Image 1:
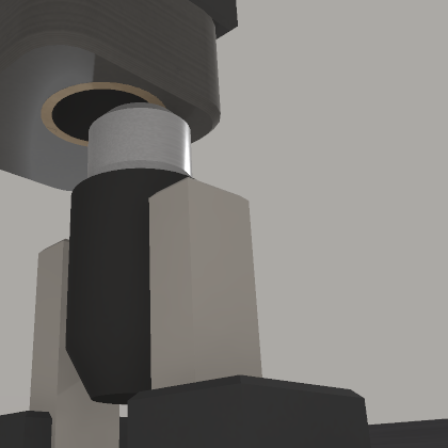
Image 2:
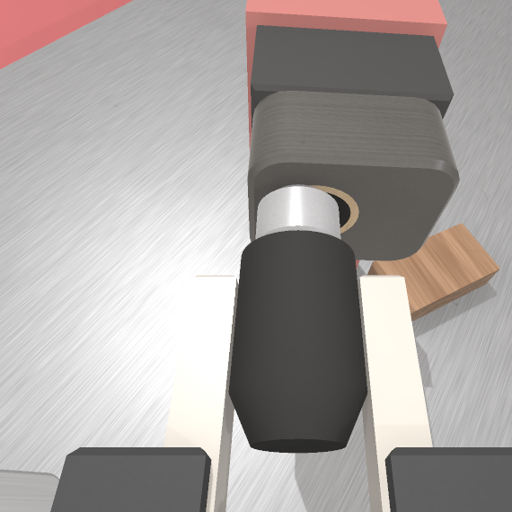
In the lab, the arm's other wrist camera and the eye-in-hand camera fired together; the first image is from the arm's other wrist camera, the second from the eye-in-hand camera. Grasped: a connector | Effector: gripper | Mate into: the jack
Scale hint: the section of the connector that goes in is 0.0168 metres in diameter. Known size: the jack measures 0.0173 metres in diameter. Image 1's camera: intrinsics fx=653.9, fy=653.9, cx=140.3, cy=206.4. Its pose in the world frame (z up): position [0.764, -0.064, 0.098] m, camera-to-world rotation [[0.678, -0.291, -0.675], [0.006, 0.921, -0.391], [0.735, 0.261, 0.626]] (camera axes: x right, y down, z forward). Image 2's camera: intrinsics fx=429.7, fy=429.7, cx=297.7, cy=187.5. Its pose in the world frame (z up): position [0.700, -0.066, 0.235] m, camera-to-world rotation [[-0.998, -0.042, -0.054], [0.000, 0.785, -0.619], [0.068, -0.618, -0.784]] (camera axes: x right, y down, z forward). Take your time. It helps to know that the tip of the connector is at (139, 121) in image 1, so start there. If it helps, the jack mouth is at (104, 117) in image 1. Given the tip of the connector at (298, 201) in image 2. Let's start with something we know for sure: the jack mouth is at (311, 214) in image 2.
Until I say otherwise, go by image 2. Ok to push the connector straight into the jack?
No. Shift the connector 2.8 mm to the right and 5.1 mm further from the camera. Then guide it straight in.
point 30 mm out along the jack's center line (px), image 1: (101, 295)
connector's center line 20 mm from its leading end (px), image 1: (140, 234)
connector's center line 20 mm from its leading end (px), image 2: (298, 290)
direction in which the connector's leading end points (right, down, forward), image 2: [0.00, -0.79, 0.62]
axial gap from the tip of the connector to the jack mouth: 0.1 mm
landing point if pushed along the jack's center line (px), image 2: (298, 201)
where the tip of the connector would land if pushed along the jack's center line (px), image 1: (139, 120)
